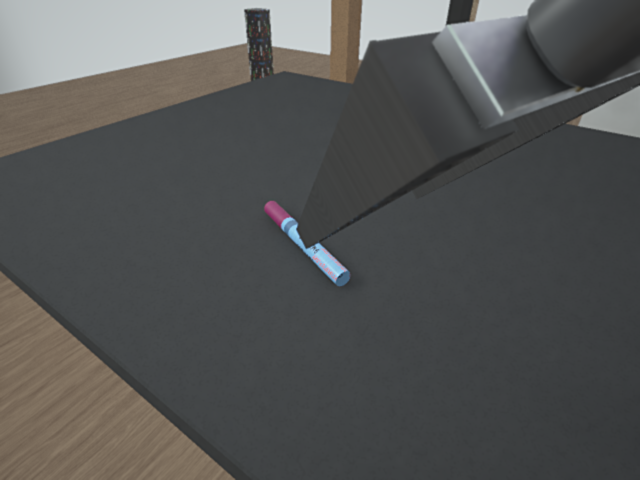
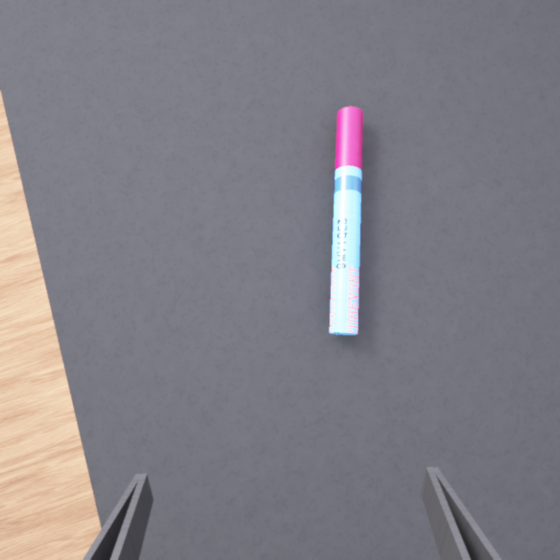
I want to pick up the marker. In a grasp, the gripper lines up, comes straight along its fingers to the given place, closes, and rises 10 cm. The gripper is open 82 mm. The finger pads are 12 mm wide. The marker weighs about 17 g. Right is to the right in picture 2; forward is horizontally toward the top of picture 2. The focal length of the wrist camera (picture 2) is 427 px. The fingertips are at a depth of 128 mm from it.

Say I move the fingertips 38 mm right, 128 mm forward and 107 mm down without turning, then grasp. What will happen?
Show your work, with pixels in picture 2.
Open fingertips: [280, 210] and [415, 207]
Their height above the table: 10 mm
Way in: clear.
The fingers overlap it by 13 mm from their tips.
Width at the pads: 15 mm
Once gripped, the pads press on it about 5° from head-on.
Weight: about 17 g
Center of mass: [347, 217]
The pads can hold that.
Answer: It's held firmly, and lifts cleanly.

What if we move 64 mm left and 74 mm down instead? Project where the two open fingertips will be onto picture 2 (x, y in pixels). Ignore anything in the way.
[62, 443] and [236, 439]
